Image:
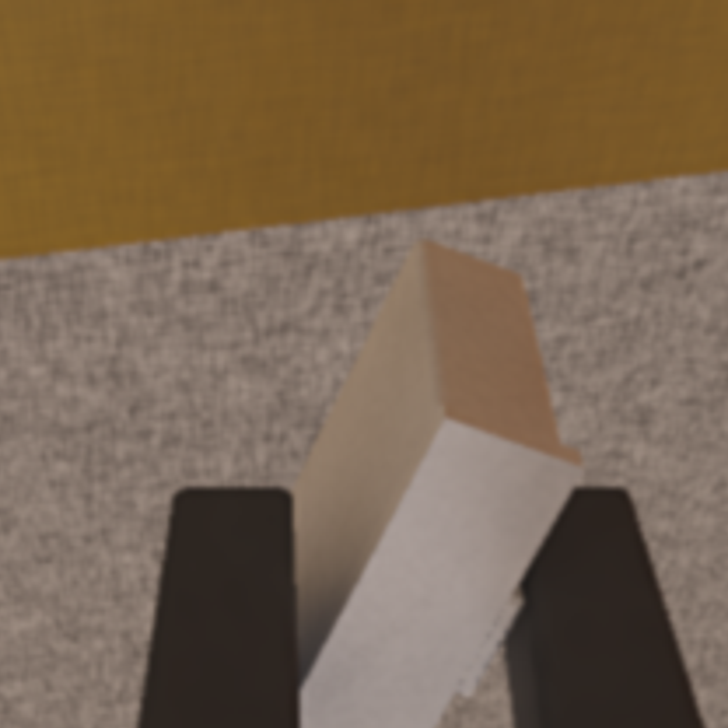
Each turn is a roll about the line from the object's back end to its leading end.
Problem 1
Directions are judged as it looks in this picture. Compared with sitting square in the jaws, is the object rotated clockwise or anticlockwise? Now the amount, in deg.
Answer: Clockwise, 22°
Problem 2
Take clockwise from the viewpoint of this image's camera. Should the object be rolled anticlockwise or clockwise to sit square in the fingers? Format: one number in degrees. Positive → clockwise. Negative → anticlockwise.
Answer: -22
